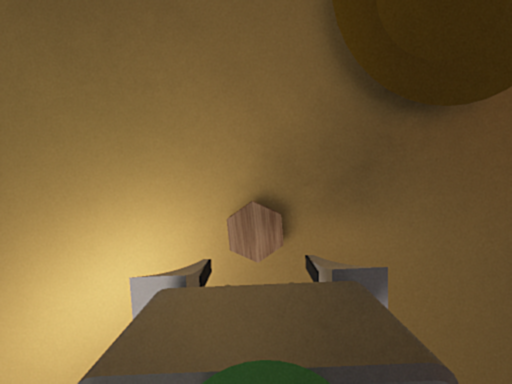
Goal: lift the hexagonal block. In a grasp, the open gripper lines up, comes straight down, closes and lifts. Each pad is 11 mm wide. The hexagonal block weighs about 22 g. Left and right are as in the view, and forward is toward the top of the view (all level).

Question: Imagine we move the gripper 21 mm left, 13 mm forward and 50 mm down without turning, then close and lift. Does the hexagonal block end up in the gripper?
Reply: No

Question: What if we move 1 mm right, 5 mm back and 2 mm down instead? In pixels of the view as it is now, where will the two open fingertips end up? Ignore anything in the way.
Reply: (213, 270) and (305, 266)

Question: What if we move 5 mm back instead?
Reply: (211, 271) and (305, 267)

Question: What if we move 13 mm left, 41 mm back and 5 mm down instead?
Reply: (198, 308) and (288, 304)

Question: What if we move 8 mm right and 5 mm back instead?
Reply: (221, 270) and (314, 267)

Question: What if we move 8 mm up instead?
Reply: (209, 269) and (307, 265)

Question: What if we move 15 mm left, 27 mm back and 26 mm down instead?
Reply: (203, 280) and (283, 277)

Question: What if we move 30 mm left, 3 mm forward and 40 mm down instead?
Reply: (191, 245) and (266, 242)

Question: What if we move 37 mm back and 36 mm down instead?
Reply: (219, 284) and (295, 281)
